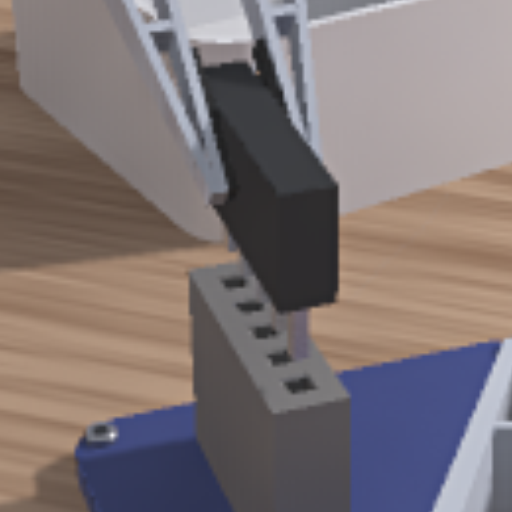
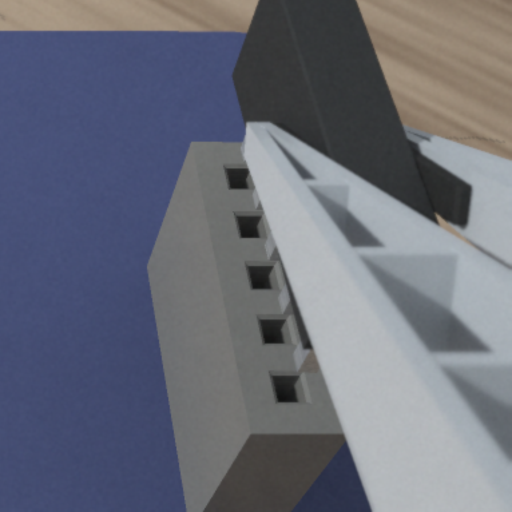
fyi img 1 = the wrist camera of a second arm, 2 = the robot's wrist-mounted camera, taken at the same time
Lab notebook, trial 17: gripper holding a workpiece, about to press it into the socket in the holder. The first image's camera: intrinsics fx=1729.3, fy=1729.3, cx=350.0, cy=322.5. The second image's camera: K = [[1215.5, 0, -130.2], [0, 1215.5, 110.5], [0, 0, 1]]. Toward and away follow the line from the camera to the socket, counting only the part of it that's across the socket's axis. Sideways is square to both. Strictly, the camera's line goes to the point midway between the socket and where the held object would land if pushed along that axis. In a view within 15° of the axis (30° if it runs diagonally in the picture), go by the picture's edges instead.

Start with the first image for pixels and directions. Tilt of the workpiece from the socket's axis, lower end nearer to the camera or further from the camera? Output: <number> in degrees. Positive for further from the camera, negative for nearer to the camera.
2
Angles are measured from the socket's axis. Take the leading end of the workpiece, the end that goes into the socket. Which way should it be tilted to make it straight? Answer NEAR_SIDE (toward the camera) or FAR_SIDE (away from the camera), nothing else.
NEAR_SIDE
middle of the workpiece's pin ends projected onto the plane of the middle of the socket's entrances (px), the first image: (264, 330)
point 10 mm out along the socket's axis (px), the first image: (263, 275)
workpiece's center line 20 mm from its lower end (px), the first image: (261, 187)
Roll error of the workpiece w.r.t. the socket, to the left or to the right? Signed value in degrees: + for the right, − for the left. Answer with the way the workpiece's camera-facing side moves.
0
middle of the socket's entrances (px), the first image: (264, 330)
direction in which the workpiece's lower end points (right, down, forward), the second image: [-0.01, 0.65, 0.76]
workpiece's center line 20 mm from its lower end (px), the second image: (322, 156)
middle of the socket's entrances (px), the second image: (264, 275)
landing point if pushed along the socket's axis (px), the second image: (264, 275)
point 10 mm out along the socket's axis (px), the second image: (285, 235)
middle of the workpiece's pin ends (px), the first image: (263, 298)
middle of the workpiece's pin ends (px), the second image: (276, 252)
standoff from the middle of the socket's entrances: 5.8 mm
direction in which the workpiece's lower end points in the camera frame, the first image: [-0.01, 0.82, 0.57]
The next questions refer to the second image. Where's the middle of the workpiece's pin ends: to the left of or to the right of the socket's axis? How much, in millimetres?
0.0 mm
